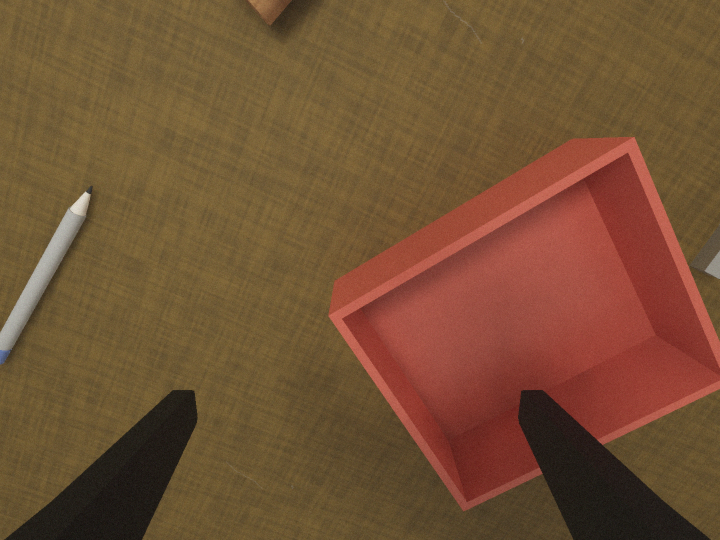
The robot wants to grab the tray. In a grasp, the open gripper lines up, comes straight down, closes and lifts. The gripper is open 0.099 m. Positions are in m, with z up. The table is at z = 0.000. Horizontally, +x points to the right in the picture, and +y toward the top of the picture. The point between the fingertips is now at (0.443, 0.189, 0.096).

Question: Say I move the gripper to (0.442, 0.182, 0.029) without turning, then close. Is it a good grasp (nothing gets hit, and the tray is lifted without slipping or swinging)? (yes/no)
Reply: yes

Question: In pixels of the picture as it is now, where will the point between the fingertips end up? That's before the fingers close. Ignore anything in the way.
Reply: (356, 332)

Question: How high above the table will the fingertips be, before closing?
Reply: 0.029 m

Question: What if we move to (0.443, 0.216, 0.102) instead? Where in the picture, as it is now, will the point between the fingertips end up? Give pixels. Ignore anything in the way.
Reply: (357, 328)

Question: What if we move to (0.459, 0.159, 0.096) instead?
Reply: (407, 482)

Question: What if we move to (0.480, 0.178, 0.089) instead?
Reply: (470, 418)

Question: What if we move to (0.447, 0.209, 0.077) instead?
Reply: (369, 318)

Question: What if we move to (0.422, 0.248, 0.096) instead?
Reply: (281, 211)

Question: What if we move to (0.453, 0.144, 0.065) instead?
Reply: (382, 454)

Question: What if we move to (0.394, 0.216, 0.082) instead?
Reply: (206, 305)

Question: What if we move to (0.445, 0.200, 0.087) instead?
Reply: (364, 356)
